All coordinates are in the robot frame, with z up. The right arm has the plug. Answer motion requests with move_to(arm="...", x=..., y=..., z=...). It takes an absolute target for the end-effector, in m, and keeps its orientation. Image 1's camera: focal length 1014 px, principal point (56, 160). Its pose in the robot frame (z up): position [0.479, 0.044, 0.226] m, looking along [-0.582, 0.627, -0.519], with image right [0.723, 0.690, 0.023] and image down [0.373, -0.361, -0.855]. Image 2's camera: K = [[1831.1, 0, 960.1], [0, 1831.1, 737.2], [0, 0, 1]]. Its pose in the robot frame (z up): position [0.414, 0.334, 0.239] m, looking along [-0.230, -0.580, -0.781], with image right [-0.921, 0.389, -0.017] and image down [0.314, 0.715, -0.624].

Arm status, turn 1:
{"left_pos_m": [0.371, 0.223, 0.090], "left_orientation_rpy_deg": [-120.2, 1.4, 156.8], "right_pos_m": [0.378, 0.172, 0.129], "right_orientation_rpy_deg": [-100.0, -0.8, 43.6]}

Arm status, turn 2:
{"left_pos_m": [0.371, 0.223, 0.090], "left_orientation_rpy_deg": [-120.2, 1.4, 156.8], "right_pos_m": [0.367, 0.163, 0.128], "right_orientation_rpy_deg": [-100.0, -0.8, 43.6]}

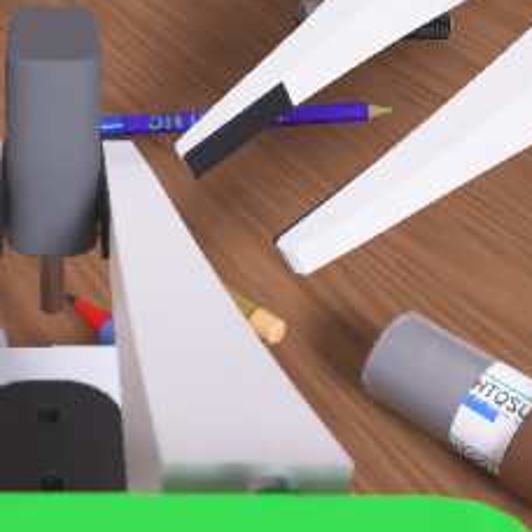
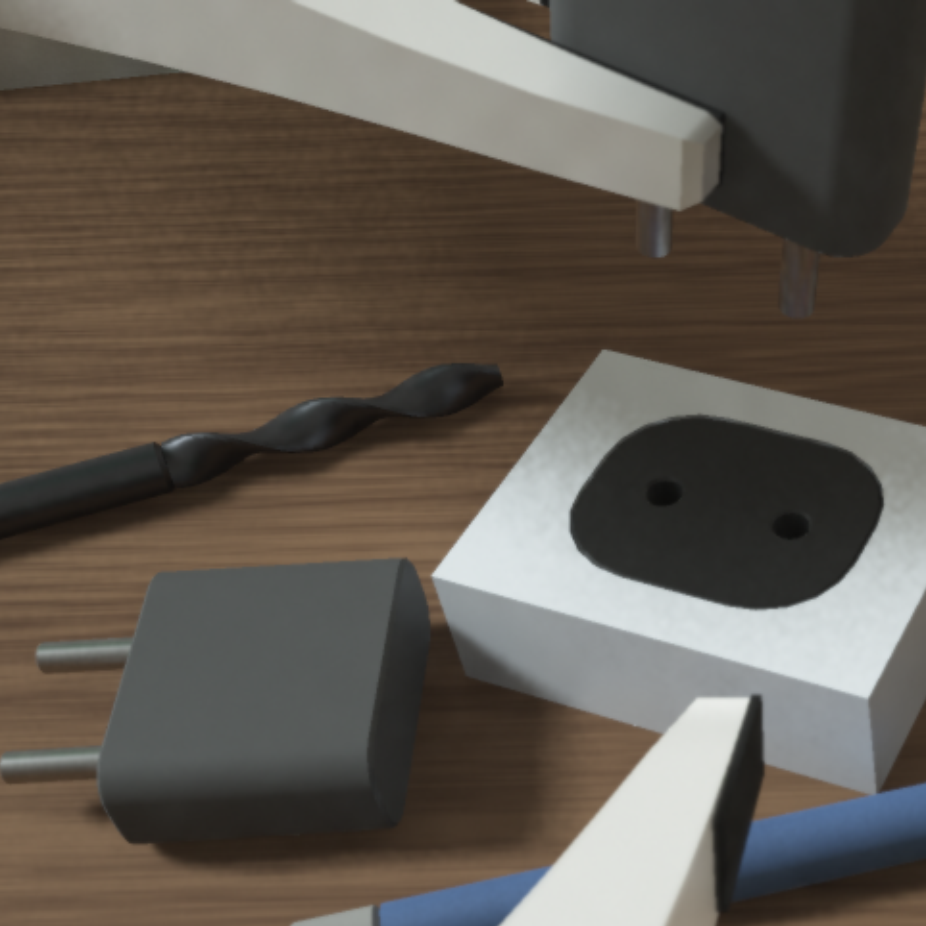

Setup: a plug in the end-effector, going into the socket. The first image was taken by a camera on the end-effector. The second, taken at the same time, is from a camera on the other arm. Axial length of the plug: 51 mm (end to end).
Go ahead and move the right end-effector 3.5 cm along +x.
move_to(arm="right", x=0.402, y=0.163, z=0.128)
